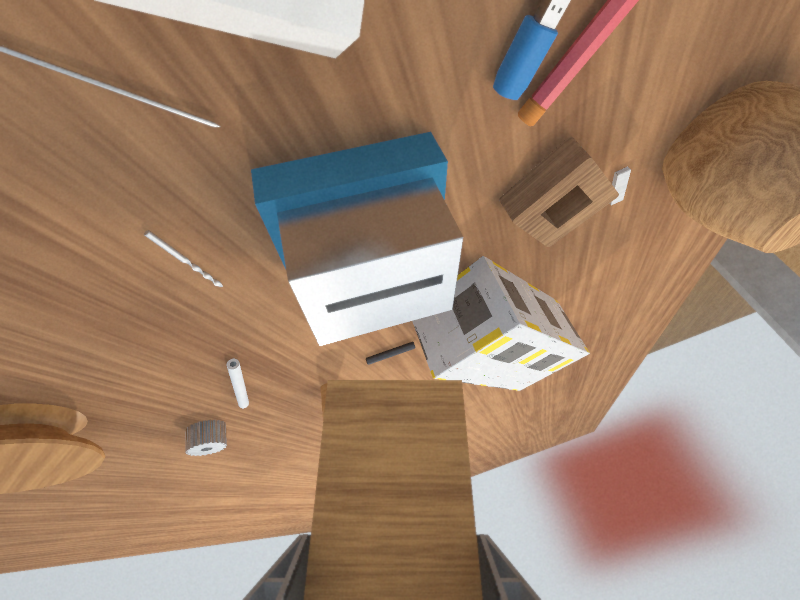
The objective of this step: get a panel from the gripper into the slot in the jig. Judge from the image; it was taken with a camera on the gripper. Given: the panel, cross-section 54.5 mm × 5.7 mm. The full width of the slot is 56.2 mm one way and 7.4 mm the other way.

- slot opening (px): (385, 293)
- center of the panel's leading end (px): (394, 382)
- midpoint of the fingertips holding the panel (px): (393, 558)
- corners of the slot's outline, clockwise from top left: (324, 305), (443, 274), (442, 283), (327, 313)
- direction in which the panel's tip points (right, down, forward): [0.00, -0.83, 0.55]
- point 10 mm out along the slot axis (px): (391, 311)
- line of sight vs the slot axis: 56.5°
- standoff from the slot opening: 41.2 mm
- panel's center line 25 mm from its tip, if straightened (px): (413, 442)
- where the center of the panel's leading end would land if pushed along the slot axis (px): (370, 302)
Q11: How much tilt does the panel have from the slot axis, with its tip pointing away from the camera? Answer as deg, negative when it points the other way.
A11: +2.1
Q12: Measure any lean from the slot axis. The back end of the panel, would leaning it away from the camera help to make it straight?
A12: Yes
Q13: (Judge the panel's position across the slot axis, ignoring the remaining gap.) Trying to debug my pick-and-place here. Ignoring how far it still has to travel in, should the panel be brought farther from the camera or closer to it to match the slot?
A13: Closer
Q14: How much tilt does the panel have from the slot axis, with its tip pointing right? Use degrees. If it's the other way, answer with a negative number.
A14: +16.2
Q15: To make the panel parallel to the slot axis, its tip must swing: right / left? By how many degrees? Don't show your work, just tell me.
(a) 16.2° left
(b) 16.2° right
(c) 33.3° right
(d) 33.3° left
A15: a
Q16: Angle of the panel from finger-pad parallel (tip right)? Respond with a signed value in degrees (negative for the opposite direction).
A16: 0.0
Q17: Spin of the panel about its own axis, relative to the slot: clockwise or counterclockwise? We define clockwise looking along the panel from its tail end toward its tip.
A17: clockwise
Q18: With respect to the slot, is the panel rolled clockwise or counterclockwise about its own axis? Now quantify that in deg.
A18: 2.1° clockwise
